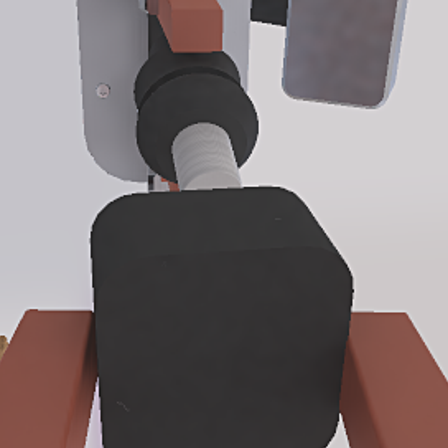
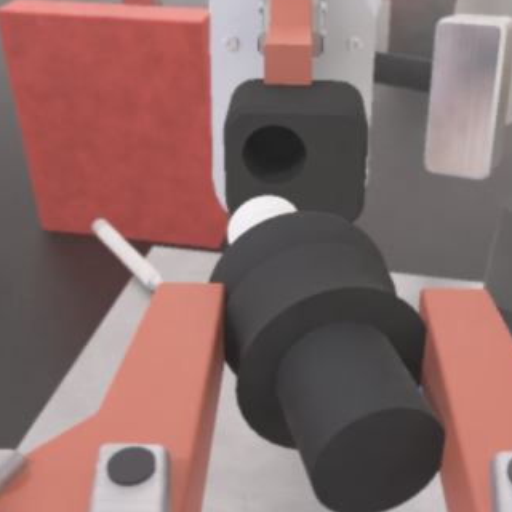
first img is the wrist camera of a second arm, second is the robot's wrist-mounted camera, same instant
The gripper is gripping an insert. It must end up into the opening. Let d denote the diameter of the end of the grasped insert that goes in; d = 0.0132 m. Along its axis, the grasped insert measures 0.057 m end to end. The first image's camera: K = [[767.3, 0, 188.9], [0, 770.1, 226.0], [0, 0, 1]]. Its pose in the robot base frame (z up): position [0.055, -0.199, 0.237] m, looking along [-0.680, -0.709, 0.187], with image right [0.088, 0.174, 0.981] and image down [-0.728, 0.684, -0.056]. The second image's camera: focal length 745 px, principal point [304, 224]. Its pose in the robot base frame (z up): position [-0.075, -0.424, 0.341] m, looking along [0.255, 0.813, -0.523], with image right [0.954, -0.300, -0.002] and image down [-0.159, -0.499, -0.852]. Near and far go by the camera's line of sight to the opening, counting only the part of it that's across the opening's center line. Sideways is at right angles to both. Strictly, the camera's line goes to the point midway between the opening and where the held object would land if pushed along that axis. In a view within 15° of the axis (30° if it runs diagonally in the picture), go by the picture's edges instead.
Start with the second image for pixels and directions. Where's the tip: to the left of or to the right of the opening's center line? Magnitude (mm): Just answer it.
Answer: 0.6 mm left

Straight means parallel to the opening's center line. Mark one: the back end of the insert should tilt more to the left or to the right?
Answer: left

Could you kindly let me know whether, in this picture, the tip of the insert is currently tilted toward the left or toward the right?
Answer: The tip is tilted toward the left.

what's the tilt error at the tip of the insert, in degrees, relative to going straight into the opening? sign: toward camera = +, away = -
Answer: -2°

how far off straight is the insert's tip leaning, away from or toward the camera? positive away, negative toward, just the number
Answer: +2°

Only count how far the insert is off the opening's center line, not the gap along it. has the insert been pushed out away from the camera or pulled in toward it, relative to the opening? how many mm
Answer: pulled in toward the camera, 6.1 mm
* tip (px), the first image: [212, 195]
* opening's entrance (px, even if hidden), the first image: [225, 316]
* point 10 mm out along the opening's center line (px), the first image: [213, 283]
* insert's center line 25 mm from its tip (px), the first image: [196, 126]
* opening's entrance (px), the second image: [274, 155]
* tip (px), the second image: [263, 228]
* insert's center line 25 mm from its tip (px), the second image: [303, 307]
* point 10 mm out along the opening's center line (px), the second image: [272, 173]
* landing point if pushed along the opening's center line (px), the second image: [274, 130]
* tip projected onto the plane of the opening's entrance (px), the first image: [264, 313]
